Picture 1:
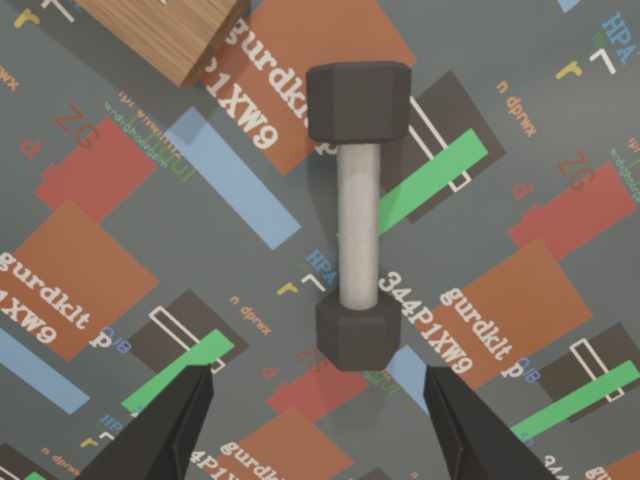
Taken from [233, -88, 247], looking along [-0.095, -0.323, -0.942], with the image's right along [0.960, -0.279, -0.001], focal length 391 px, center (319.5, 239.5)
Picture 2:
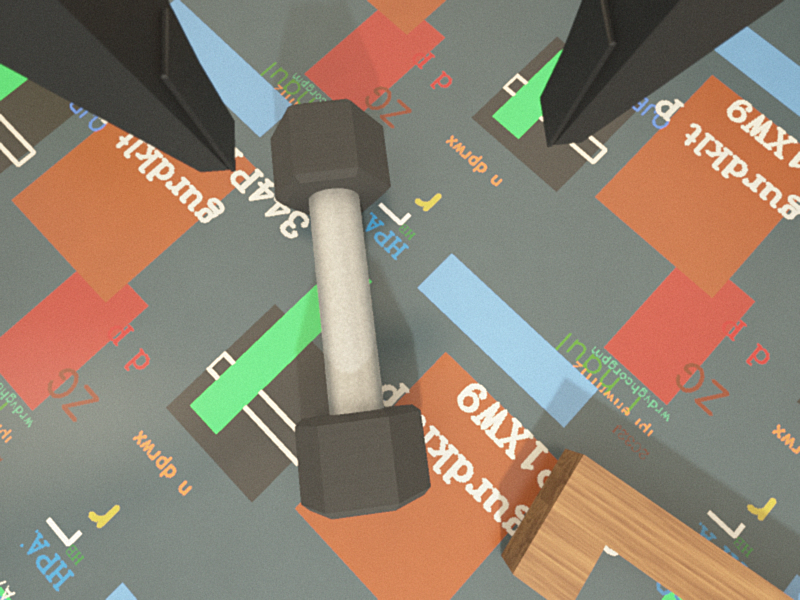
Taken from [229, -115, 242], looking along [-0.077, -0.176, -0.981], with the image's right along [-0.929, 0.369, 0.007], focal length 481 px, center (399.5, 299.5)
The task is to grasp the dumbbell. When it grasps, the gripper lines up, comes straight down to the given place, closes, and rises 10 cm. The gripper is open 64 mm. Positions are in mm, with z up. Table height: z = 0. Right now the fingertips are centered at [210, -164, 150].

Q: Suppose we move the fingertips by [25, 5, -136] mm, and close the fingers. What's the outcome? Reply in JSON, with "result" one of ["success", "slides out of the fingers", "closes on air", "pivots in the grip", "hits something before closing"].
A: {"result": "success"}

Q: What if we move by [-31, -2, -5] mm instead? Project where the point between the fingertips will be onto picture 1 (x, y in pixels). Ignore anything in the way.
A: [230, 395]

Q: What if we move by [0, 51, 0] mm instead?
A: [263, 224]
